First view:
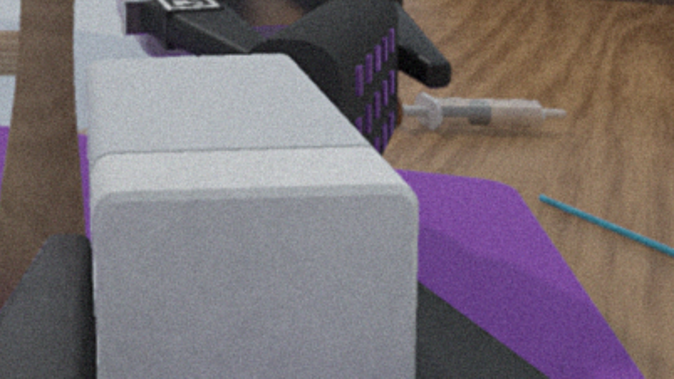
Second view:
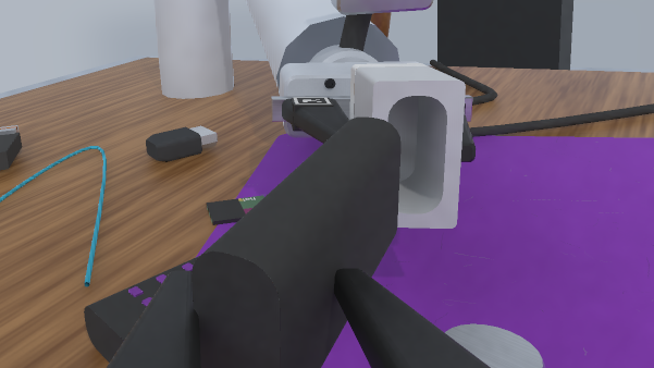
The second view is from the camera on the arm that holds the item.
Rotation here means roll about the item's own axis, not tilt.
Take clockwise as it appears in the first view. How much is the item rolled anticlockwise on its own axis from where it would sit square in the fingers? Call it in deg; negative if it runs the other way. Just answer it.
-2
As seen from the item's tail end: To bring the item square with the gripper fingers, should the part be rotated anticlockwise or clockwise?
Clockwise
